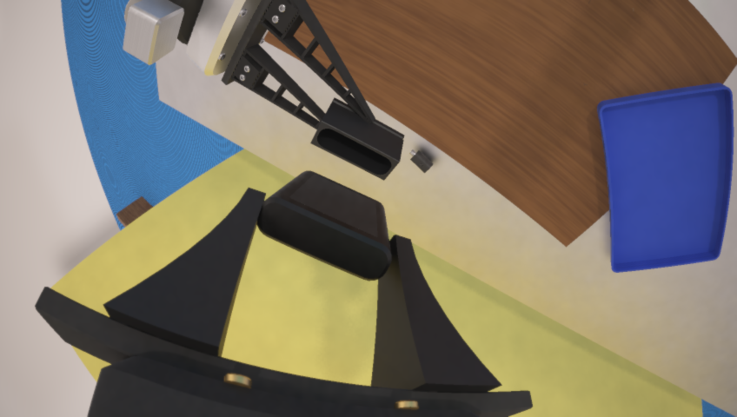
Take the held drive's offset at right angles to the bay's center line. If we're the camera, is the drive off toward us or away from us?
toward us
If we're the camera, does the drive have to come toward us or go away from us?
away from us
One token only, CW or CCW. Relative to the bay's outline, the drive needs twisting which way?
CW
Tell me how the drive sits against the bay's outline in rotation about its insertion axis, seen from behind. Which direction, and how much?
Counterclockwise, 6 degrees
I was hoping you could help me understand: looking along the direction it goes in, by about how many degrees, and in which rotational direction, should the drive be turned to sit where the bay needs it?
6° clockwise
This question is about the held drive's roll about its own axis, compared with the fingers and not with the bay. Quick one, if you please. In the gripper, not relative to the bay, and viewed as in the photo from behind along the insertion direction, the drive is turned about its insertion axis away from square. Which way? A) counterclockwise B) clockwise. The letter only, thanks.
B
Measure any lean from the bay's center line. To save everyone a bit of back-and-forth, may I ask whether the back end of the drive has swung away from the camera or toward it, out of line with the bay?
Toward
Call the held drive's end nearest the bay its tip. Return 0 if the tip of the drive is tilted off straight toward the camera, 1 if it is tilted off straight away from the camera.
1
